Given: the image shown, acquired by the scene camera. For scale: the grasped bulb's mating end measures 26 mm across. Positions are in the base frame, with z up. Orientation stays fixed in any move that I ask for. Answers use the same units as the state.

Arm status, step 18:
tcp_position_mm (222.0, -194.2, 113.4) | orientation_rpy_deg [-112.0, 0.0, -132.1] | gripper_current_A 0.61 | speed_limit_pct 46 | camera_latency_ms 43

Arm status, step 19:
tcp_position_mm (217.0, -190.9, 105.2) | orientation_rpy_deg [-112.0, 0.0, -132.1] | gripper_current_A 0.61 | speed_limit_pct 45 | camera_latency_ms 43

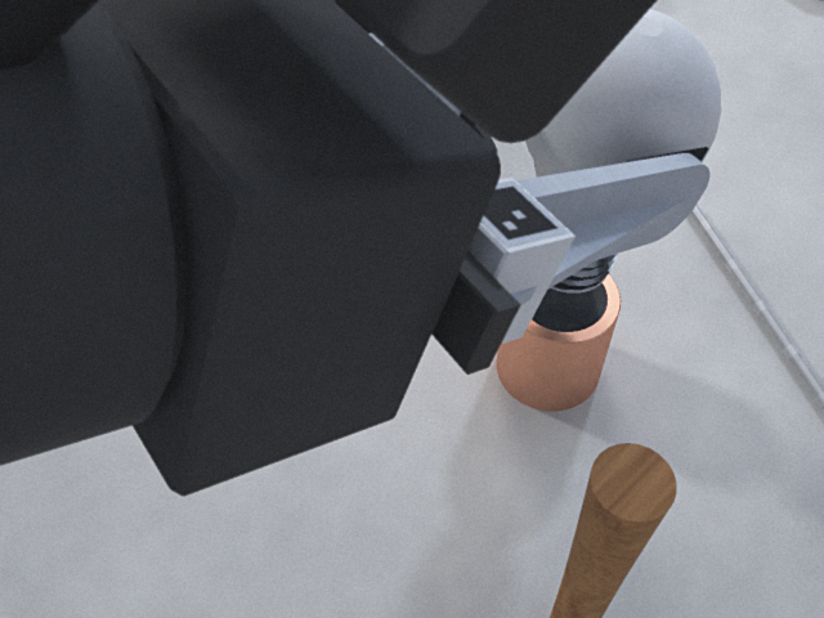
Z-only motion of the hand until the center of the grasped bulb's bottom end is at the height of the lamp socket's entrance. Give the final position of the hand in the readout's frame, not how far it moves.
(217.0, -190.9, 86.8)
